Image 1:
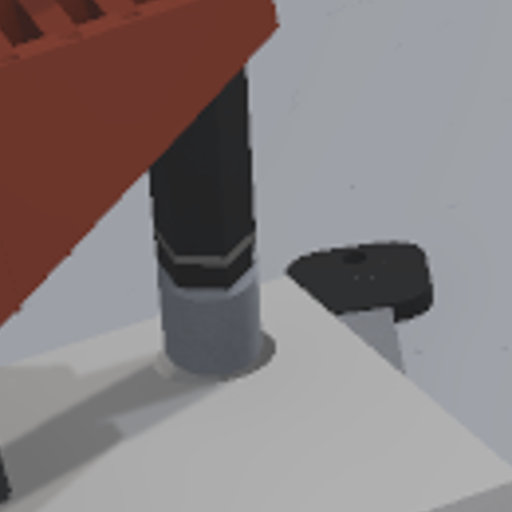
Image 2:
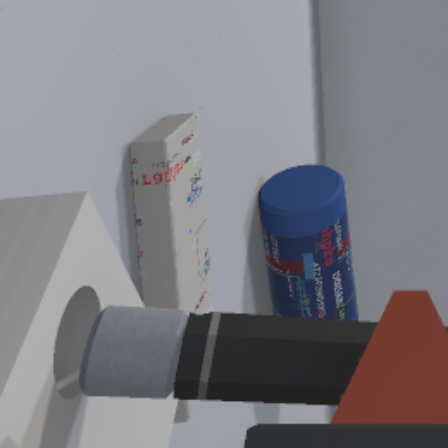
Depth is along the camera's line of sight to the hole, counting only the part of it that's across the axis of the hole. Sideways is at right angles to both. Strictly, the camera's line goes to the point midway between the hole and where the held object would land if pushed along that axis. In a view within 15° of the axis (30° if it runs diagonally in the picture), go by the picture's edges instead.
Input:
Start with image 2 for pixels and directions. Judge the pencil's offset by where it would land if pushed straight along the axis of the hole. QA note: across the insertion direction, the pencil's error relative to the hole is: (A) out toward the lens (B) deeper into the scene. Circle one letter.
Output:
B
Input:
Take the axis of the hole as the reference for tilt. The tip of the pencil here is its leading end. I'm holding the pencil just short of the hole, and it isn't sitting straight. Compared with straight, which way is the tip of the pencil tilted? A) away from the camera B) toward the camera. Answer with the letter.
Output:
B
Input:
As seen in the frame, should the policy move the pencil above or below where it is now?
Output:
Above
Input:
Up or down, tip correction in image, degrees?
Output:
Down 8°
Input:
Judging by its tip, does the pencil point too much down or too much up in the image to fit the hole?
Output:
up
